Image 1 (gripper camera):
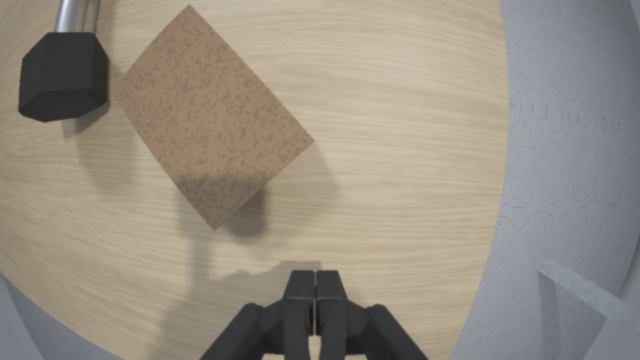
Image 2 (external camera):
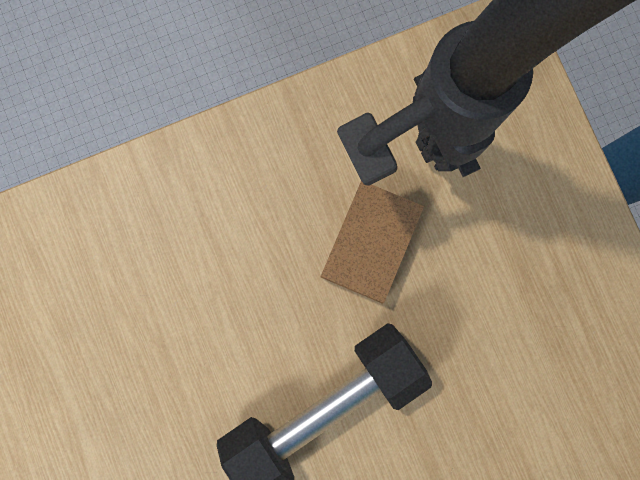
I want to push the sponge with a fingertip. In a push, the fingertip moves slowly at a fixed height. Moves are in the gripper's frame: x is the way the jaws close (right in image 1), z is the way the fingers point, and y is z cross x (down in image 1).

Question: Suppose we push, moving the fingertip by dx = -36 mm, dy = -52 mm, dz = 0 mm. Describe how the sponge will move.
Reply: It slides along with almost no turn.

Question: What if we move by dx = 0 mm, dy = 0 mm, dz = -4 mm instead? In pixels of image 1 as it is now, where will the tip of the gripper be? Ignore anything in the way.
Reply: [314, 293]

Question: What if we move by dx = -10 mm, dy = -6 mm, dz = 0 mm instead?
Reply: [293, 278]

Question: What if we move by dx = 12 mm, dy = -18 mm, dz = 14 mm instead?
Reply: [339, 243]

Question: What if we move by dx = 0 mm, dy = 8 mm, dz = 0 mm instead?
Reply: [314, 301]

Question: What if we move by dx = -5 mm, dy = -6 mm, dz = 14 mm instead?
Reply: [305, 264]
